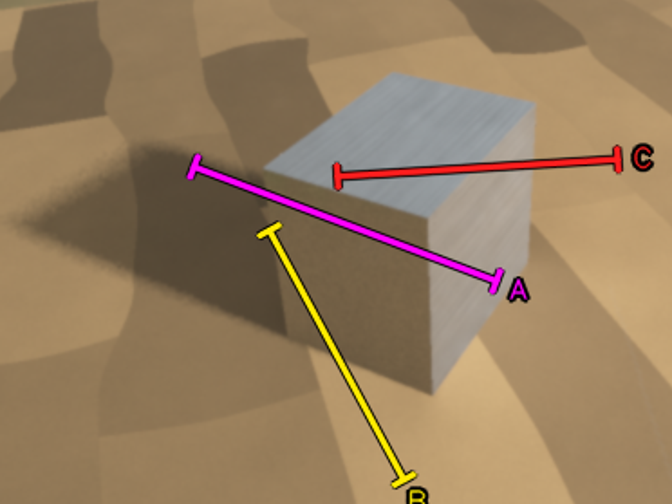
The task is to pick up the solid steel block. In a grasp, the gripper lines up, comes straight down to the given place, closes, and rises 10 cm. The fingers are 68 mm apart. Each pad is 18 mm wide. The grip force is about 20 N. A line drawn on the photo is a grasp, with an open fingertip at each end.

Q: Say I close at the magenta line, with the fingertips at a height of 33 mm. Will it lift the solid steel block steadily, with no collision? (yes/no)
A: yes
